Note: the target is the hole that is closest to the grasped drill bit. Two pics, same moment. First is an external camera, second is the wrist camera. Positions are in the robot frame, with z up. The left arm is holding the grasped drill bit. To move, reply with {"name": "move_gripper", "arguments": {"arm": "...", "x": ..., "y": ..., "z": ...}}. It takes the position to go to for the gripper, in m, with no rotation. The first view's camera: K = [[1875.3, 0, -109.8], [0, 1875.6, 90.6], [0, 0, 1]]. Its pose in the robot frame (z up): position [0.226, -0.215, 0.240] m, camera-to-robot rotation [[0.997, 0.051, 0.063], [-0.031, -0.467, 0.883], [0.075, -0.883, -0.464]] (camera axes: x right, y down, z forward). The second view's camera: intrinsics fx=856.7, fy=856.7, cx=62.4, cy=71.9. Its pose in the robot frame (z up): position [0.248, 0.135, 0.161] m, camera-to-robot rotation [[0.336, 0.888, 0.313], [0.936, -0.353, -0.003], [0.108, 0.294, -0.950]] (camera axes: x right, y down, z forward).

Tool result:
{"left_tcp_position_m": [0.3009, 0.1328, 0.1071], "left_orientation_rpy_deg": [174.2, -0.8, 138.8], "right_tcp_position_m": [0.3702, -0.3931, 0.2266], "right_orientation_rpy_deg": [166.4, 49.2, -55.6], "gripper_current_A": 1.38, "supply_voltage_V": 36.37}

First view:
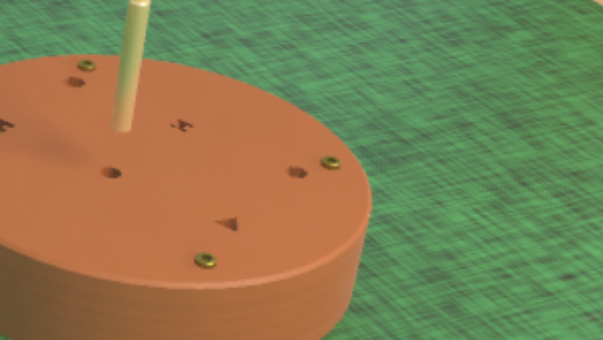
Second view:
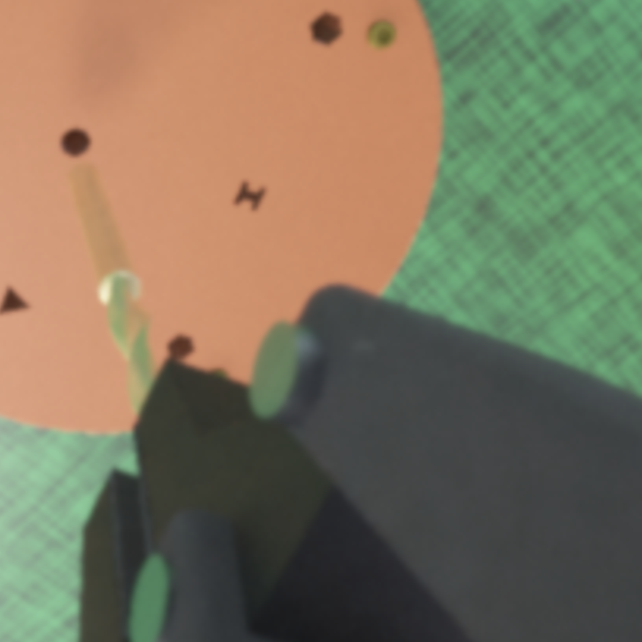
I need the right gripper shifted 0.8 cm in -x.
{"name": "move_gripper", "arguments": {"arm": "right", "x": 0.3622, "y": -0.3931, "z": 0.2266}}
